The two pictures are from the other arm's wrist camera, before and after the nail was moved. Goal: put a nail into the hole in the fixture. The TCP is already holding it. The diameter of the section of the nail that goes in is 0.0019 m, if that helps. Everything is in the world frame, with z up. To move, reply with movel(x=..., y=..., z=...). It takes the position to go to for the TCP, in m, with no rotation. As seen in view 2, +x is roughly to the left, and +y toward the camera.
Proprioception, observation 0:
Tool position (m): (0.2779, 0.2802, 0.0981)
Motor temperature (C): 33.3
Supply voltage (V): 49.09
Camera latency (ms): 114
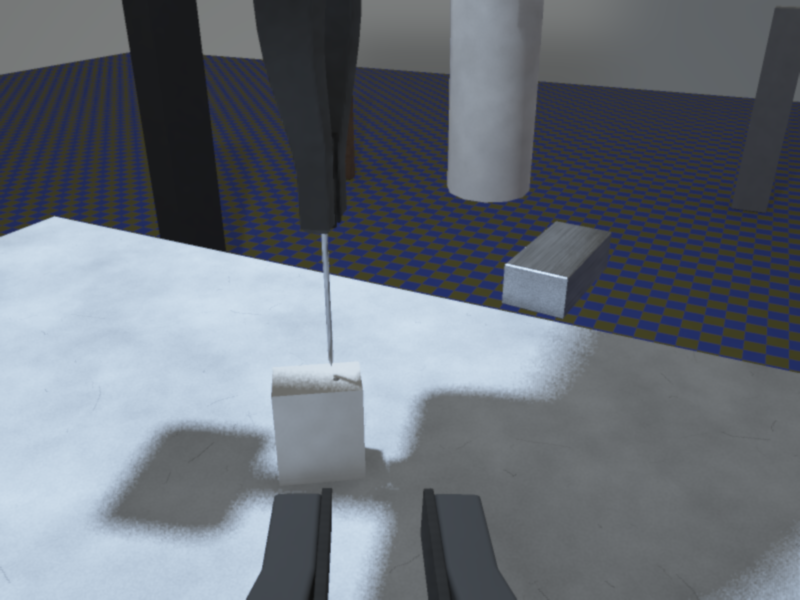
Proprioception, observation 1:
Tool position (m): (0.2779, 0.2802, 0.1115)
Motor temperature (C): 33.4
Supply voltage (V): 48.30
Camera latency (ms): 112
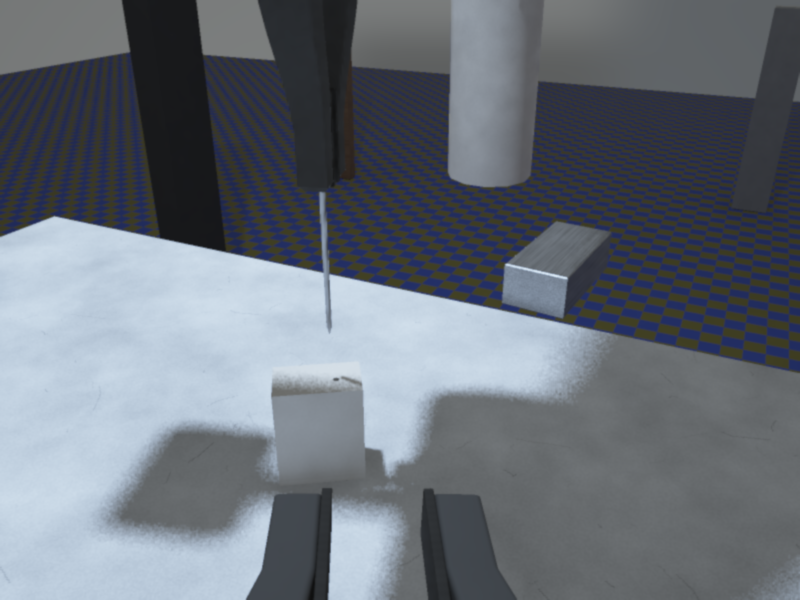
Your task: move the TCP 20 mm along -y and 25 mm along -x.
movel(x=0.2529, y=0.2602, z=0.1115)
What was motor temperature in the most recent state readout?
33.4 C
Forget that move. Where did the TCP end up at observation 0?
(0.2779, 0.2802, 0.0981)
